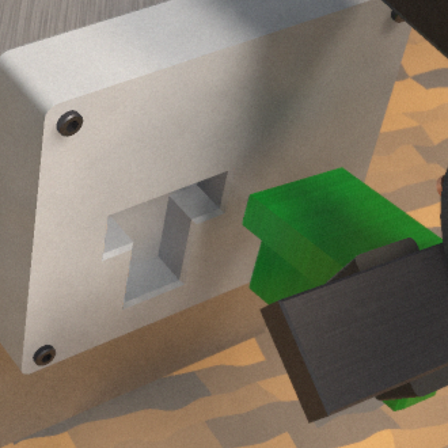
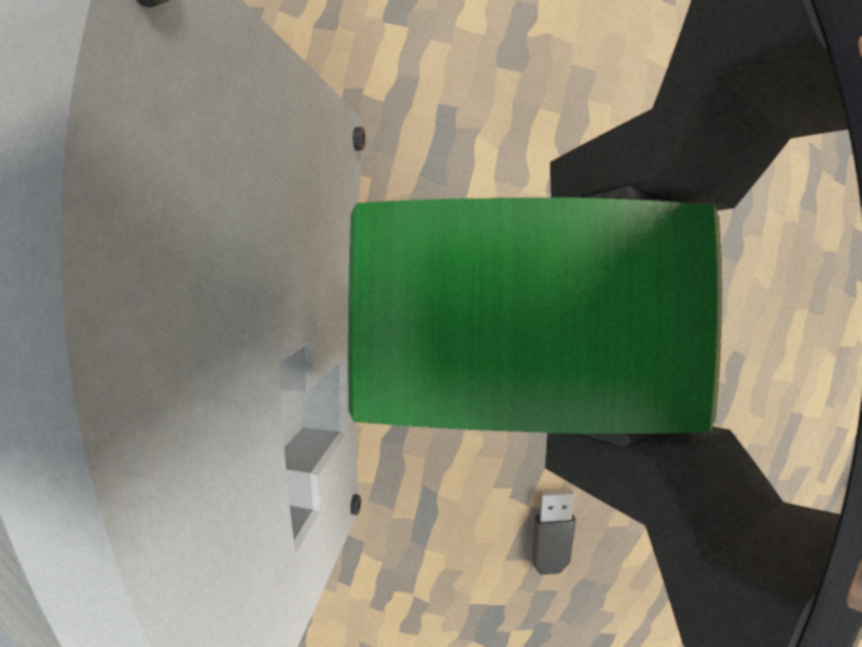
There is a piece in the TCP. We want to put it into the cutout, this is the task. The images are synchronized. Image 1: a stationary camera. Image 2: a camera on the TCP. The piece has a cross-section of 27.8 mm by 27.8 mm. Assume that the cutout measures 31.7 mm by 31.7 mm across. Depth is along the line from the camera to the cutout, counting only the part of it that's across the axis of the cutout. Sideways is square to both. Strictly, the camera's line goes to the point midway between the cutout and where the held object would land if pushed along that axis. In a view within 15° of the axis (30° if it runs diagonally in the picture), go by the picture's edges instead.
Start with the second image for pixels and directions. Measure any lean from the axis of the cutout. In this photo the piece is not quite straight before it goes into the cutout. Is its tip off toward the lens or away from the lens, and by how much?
Away from the lens, 6°

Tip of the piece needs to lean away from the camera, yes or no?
No

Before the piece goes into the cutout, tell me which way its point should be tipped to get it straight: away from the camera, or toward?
Toward

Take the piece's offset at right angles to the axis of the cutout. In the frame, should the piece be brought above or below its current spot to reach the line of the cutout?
Below

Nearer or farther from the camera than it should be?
nearer

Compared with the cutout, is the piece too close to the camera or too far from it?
Too close
